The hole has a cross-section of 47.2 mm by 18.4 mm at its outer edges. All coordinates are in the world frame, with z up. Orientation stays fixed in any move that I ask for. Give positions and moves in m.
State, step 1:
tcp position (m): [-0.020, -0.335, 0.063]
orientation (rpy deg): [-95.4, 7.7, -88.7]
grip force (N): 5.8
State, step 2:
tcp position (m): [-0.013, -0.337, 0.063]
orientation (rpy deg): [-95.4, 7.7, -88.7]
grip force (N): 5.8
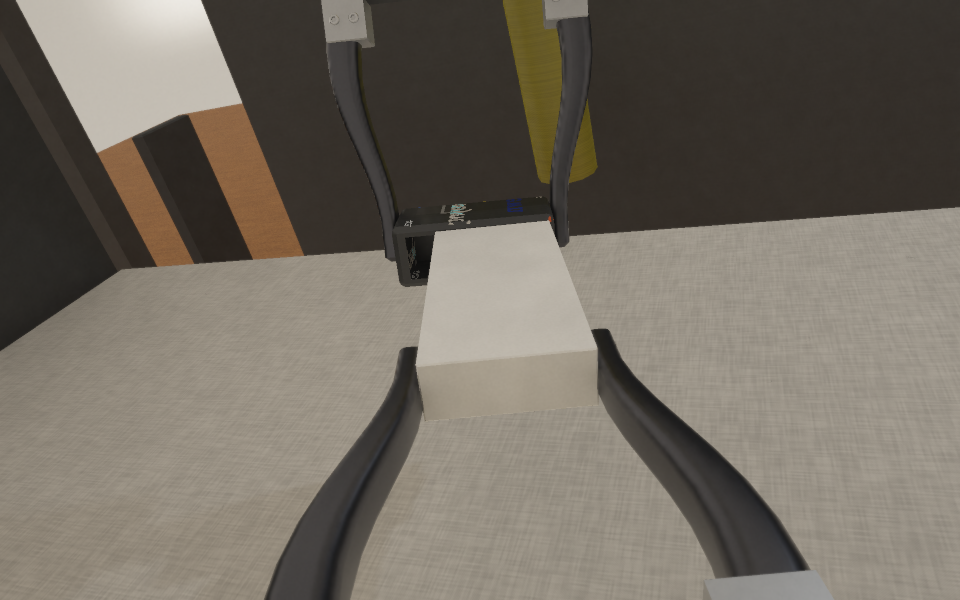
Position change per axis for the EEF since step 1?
[0.007, -0.002, 0.000]
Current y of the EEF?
-0.337
